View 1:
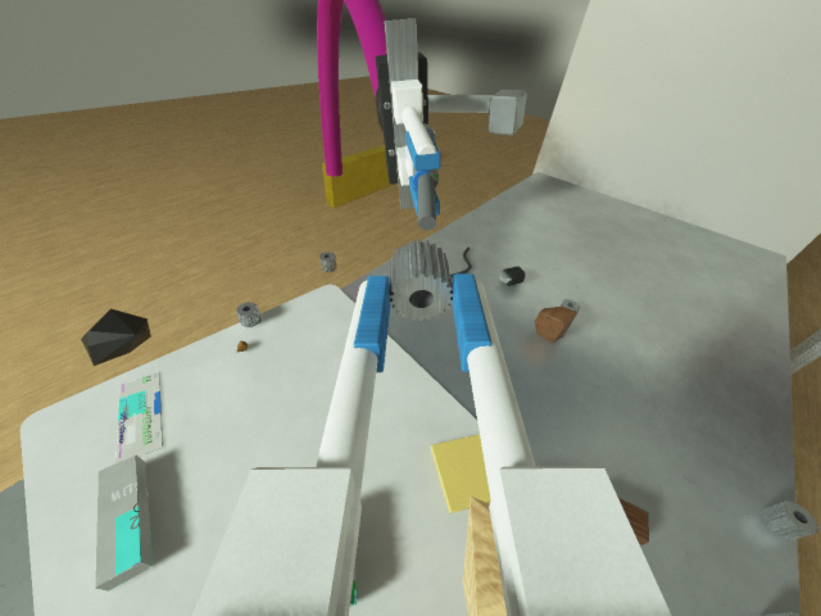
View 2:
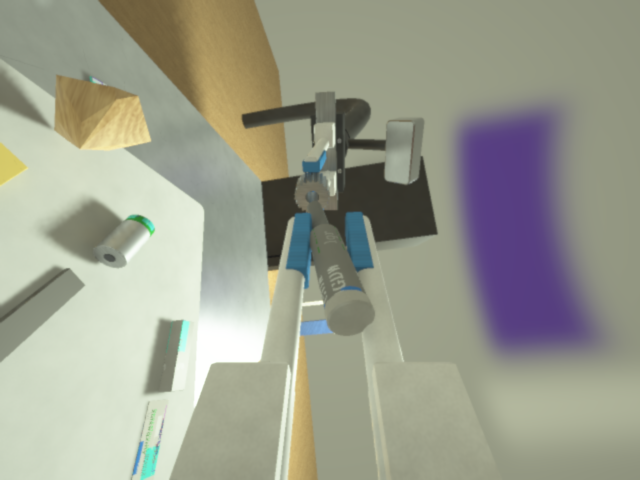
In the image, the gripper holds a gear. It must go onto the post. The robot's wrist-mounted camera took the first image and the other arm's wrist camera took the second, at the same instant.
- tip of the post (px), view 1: [427, 223]
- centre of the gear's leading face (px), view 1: [418, 264]
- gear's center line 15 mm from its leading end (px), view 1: [420, 285]
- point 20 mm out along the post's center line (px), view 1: [428, 250]
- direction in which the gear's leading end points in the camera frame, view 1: [-0.03, -0.71, 0.70]
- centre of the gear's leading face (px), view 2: [312, 197]
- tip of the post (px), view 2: [314, 207]
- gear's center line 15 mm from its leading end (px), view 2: [312, 189]
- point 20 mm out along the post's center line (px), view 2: [310, 196]
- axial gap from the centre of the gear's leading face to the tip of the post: 31 mm
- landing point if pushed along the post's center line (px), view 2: [318, 214]
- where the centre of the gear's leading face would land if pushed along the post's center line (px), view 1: [418, 220]

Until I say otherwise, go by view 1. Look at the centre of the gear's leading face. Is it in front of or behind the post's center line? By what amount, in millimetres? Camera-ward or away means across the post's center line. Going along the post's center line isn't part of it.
2 mm in front

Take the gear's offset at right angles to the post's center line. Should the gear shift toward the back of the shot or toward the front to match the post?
Toward the back

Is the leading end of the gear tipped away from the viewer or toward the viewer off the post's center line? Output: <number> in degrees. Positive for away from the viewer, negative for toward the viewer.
8

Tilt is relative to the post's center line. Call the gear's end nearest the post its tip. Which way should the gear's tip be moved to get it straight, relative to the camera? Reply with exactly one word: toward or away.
toward

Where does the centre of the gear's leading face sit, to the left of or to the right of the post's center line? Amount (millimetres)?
5 mm left

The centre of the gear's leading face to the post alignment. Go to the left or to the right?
right

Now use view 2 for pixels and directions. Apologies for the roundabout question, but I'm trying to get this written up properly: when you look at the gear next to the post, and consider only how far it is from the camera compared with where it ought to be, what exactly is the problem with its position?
It's too far from the camera

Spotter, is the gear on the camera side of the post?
No
